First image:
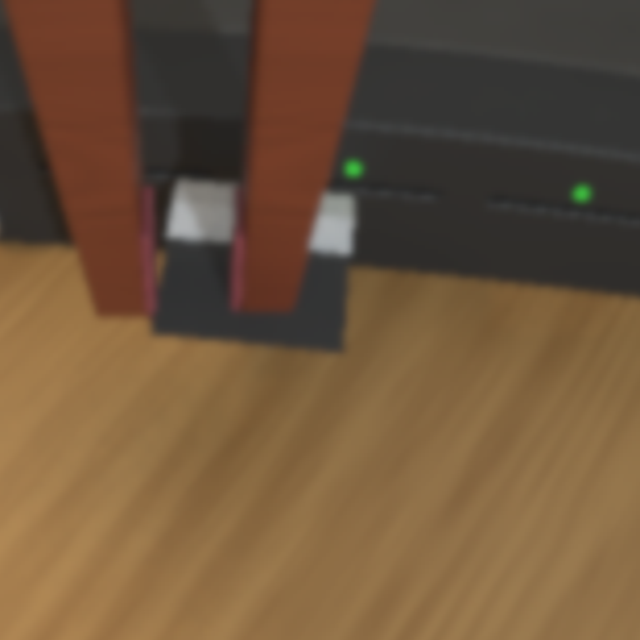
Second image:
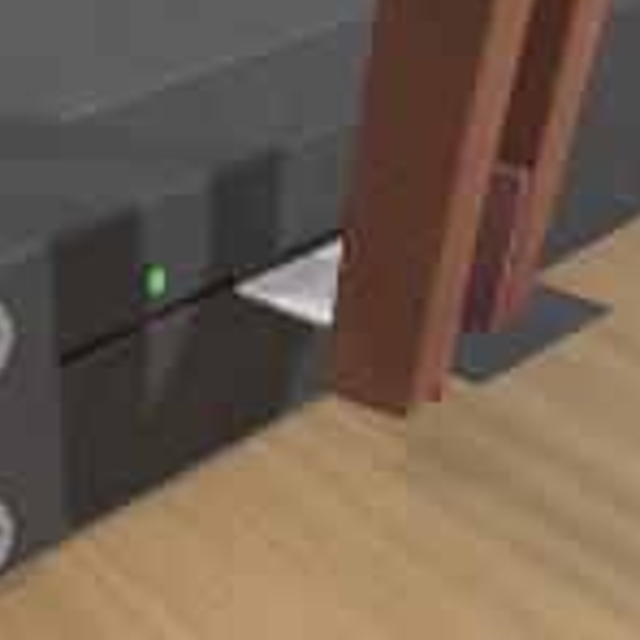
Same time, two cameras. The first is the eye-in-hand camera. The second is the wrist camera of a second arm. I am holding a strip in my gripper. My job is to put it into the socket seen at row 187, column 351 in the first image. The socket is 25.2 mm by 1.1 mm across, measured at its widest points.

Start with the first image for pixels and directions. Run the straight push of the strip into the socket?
Not yet. Swing the strip's back end 5° towards the camera, pivoting on its leading end. Shift the strip 1.2 cm right. Then guide it straight in.

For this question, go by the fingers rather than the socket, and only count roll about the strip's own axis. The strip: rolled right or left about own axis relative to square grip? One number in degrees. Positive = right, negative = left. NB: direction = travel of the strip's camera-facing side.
-1
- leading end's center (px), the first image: (265, 189)
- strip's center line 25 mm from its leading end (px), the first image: (246, 338)
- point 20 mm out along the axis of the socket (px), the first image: (345, 293)
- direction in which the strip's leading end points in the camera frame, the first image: [0.13, -0.89, 0.45]
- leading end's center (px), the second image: (310, 256)
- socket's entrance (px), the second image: (354, 225)
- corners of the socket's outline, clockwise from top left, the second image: (281, 254), (421, 188), (421, 199), (281, 265)
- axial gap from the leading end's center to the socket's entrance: 0.3 cm
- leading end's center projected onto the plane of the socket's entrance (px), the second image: (286, 249)
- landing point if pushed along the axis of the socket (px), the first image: (267, 176)

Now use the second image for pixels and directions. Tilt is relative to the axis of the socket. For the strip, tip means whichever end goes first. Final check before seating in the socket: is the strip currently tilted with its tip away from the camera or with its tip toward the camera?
It is tilted with its tip 2° toward the camera.

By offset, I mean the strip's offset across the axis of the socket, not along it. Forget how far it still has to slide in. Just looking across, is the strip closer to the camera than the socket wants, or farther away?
closer

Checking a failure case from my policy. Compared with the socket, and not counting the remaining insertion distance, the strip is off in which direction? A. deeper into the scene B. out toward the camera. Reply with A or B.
B
